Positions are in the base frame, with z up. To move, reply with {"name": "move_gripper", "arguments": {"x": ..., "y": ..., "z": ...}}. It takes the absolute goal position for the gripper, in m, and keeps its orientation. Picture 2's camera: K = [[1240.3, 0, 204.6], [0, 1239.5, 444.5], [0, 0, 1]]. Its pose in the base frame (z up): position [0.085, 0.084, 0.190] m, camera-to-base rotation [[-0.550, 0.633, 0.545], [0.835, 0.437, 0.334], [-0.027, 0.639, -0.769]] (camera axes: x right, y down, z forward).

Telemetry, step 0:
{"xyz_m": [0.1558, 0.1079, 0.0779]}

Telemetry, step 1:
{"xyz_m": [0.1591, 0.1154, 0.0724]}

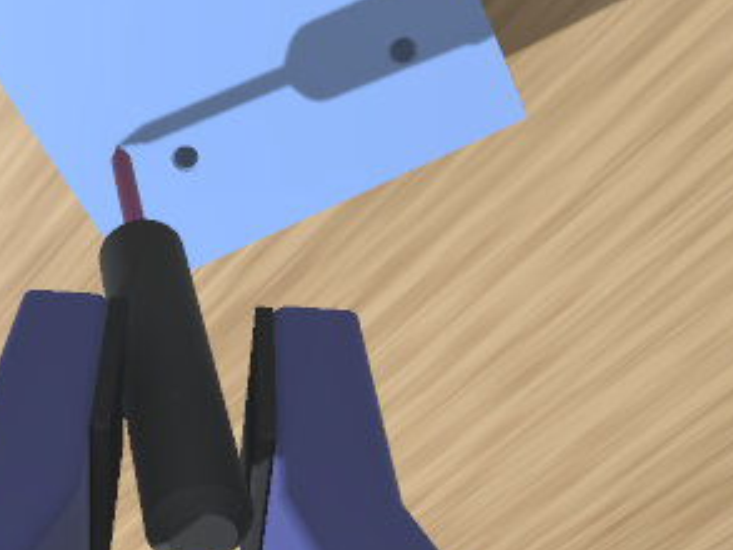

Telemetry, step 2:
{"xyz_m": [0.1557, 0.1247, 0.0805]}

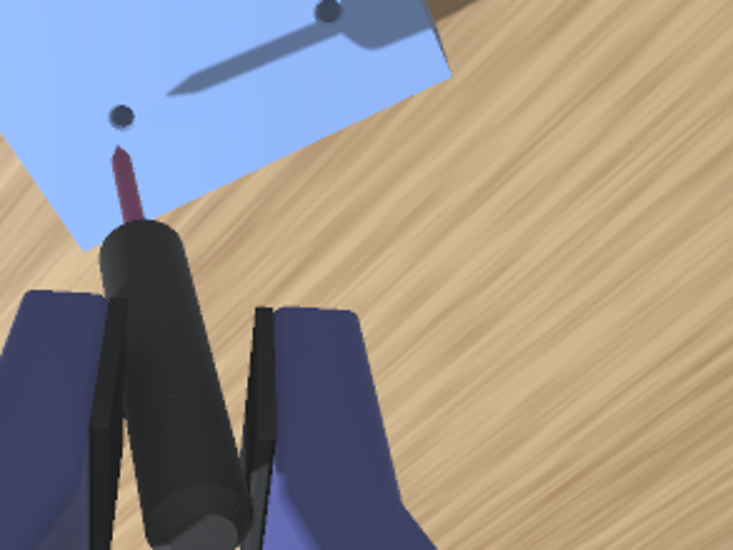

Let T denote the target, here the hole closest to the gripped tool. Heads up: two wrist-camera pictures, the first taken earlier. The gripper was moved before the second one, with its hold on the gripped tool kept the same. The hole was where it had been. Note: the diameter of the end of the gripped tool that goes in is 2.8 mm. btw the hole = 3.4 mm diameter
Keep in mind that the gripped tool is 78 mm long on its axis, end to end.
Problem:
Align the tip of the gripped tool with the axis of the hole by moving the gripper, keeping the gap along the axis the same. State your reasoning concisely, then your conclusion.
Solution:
Now at [0.1557, 0.1247, 0.0805]
Move by [-0.0005, -0.0002, 0.0000]
x: 0.1557 - 0.0005 = 0.1552
y: 0.1247 - 0.0002 = 0.1245
z: 0.0805 + 0.0000 = 0.0805
Answer: {"name": "move_gripper", "arguments": {"x": 0.1552, "y": 0.1245, "z": 0.0805}}
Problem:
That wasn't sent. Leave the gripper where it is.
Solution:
{"name": "move_gripper", "arguments": {"x": 0.1557, "y": 0.1247, "z": 0.0805}}
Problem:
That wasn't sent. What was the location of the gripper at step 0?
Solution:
[0.1558, 0.1079, 0.0779]
